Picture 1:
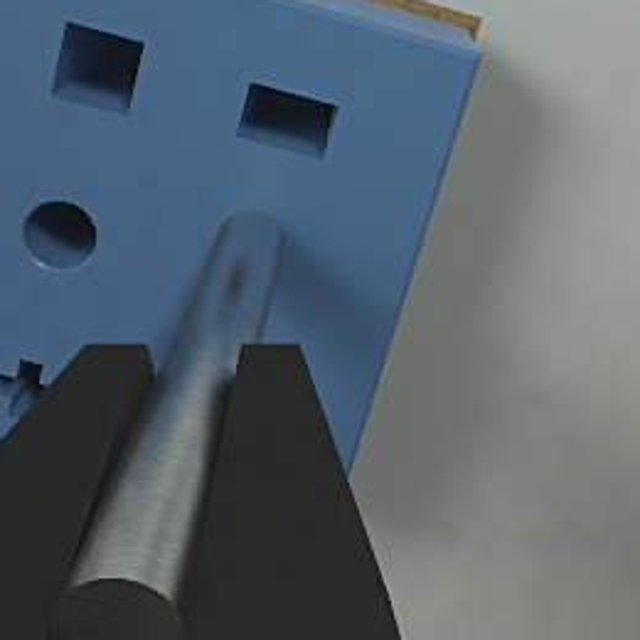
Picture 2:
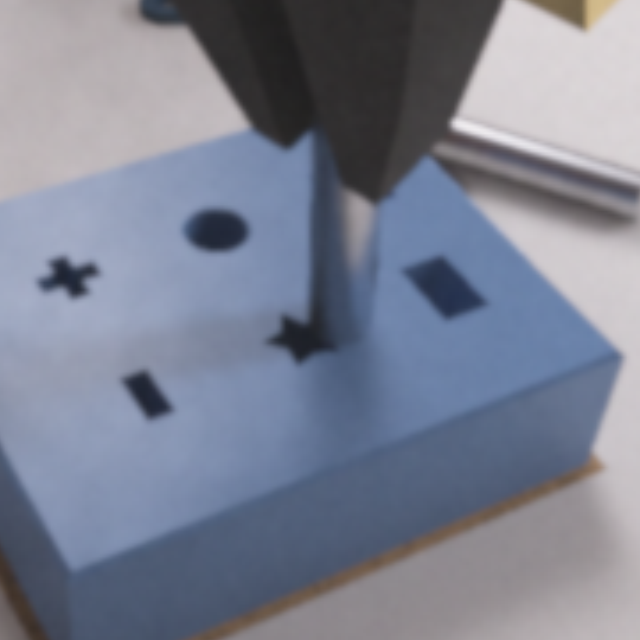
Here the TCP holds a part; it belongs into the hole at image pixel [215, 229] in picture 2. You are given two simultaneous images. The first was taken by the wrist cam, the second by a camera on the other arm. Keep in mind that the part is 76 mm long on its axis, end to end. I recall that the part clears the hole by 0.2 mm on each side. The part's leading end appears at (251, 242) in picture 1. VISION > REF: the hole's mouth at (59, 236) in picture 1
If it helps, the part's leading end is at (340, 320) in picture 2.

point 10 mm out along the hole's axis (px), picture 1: (38, 260)
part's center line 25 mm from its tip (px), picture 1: (224, 320)
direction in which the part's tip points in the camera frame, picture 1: [0.00, -0.29, 0.96]
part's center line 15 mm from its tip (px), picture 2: (343, 257)
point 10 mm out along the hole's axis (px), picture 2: (218, 187)
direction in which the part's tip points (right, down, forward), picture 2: [0.02, 0.67, 0.74]
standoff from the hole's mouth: 0.06 cm
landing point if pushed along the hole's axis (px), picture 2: (340, 322)
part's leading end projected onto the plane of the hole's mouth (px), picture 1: (251, 240)
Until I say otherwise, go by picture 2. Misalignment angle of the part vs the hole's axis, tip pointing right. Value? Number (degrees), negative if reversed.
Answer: 4
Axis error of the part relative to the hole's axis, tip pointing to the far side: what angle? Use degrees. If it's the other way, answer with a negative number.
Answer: 2
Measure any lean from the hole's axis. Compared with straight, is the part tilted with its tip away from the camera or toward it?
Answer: It's tilted with its tip away from the camera.
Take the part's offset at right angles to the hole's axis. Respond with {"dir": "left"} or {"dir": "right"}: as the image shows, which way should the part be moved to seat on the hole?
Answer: {"dir": "left"}
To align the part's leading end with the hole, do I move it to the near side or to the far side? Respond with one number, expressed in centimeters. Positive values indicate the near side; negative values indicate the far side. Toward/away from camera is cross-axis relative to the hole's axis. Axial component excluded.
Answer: -2.15
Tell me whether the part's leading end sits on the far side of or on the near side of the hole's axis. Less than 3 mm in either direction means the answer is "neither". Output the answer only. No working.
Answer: near side
